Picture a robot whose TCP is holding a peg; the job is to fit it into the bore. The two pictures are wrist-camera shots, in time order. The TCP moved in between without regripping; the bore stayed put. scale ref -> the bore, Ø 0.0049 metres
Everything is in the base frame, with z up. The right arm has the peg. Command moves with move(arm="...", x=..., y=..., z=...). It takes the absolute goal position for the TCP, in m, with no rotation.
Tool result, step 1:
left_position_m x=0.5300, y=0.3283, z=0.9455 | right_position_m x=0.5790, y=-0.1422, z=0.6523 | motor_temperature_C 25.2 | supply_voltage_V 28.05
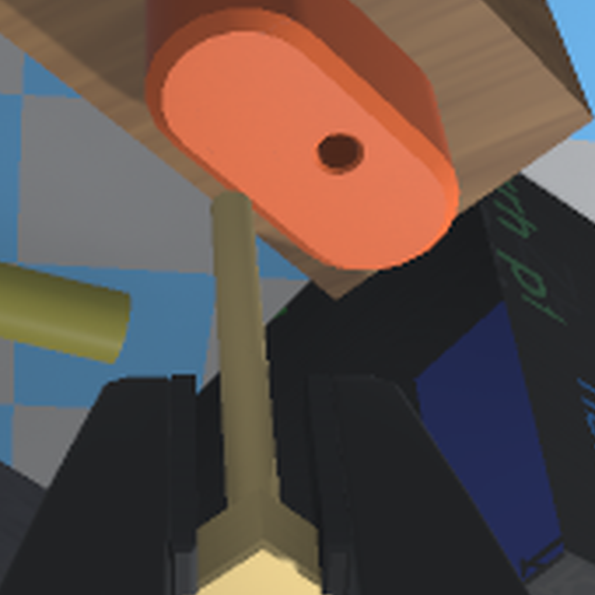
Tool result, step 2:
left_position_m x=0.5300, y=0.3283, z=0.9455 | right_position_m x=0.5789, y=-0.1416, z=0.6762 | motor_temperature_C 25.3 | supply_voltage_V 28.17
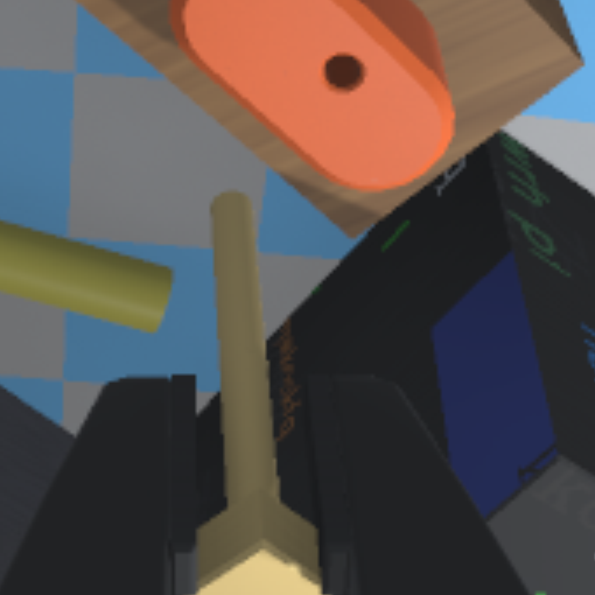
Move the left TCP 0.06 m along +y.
move(arm="left", x=0.5300, y=0.3883, z=0.9455)
